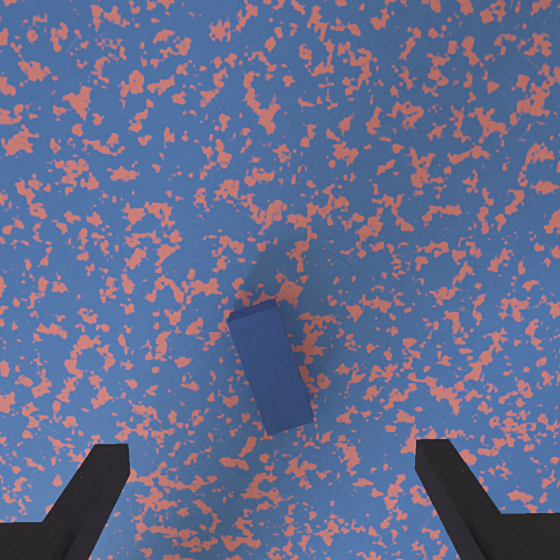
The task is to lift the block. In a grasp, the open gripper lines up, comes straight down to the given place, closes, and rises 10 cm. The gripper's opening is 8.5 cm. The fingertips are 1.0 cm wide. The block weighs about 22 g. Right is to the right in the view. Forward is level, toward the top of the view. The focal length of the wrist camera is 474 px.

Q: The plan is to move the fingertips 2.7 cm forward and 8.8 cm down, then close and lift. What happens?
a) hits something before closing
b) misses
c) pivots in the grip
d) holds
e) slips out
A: e

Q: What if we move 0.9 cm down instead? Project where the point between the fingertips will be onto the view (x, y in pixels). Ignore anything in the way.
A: [273, 439]

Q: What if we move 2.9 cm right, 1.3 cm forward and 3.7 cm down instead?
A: [349, 366]

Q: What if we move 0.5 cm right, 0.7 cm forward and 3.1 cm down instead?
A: [287, 391]

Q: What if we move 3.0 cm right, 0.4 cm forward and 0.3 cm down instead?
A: [373, 436]
